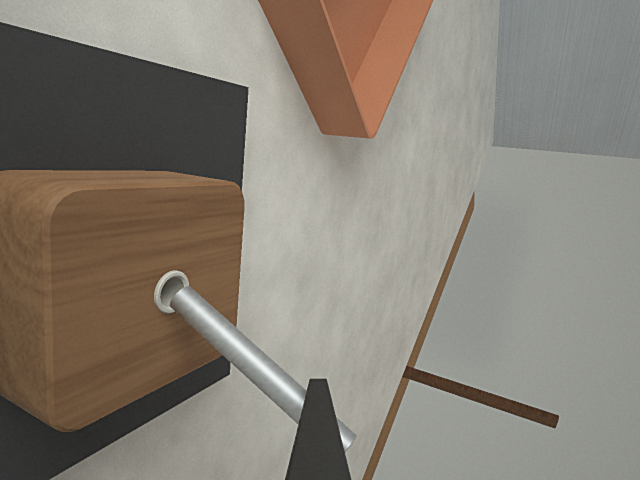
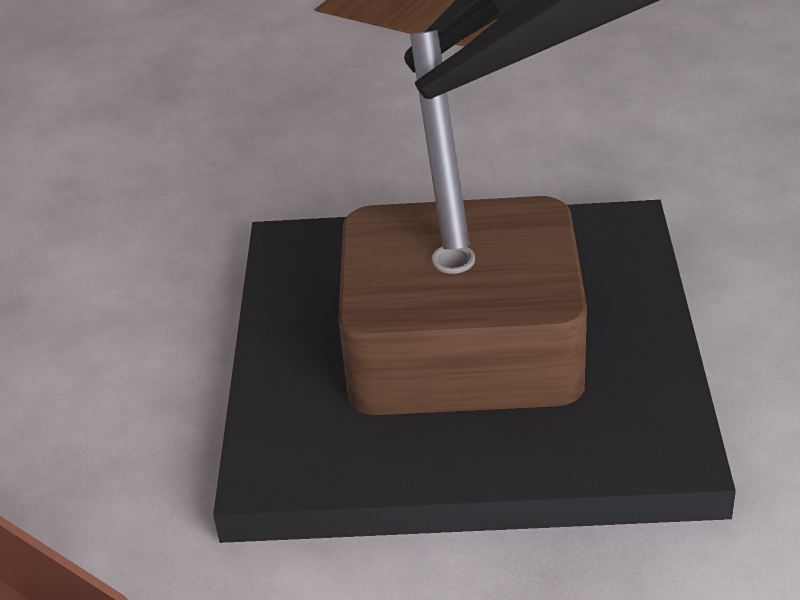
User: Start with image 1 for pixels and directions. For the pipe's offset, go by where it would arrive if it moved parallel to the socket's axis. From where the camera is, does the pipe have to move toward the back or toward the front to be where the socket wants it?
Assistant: back
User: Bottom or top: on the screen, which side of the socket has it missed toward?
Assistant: bottom
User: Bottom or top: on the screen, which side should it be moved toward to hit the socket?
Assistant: top
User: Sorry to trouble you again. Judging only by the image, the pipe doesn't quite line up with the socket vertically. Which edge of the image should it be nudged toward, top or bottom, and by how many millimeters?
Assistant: Top, 0.7 mm
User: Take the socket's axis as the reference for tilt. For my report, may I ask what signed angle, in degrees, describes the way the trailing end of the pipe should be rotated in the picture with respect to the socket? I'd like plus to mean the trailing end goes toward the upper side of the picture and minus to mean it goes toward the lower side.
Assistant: +22°
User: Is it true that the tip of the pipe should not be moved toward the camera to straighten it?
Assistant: Yes
